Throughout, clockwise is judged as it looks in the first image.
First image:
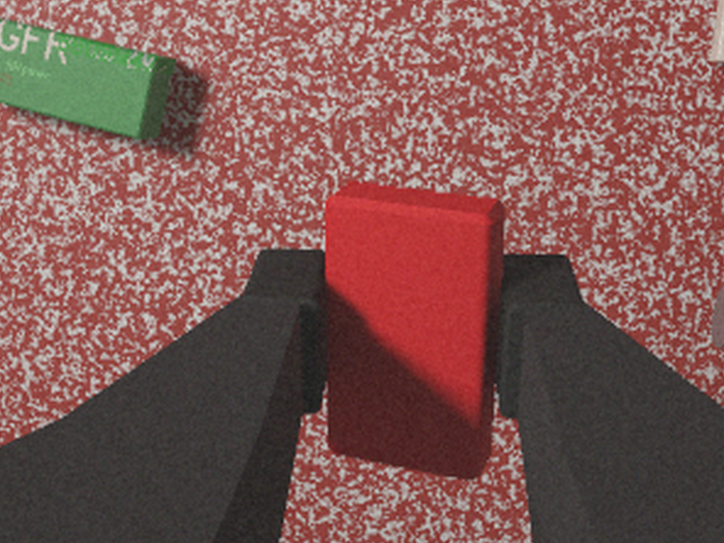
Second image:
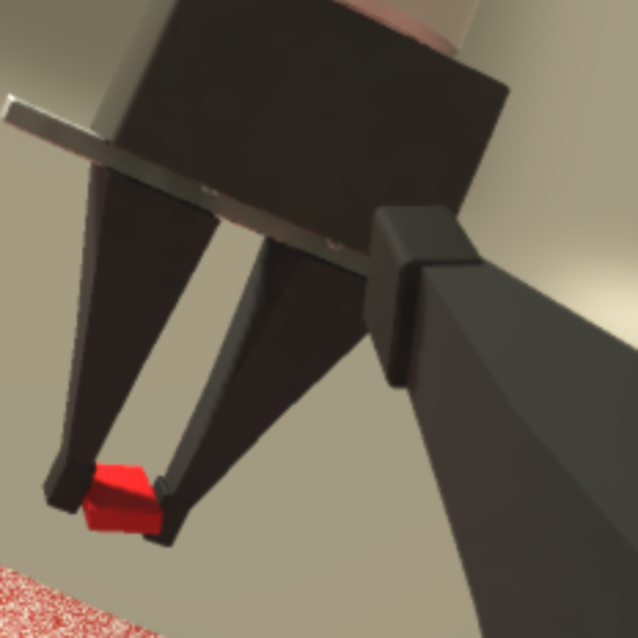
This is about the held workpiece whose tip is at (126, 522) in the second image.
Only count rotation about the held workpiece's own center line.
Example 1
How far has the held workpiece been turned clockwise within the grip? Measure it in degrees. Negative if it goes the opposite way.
18
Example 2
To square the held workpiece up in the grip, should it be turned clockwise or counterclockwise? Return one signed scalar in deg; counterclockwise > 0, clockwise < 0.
18
